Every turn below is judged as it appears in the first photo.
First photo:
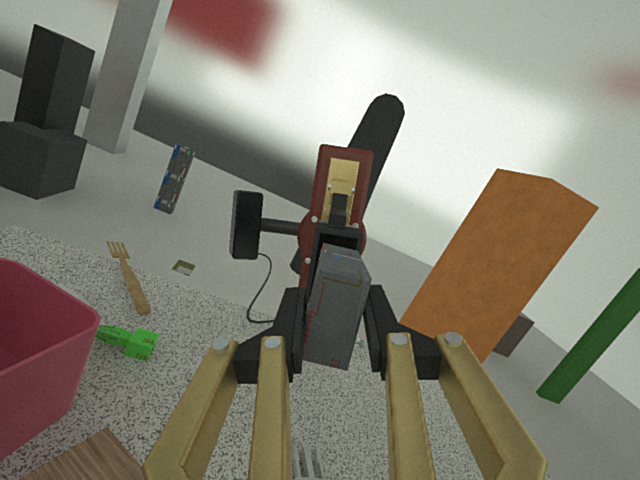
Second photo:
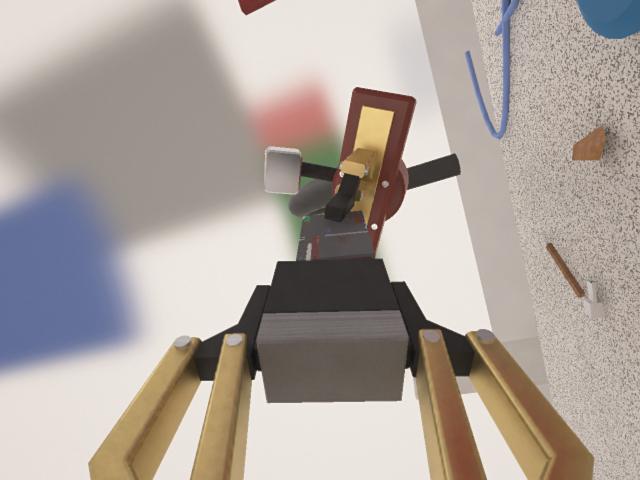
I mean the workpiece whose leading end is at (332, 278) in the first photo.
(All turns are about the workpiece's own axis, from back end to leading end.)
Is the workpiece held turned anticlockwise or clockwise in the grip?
clockwise
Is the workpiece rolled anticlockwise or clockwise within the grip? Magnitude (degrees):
16° clockwise
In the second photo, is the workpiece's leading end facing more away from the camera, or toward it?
toward
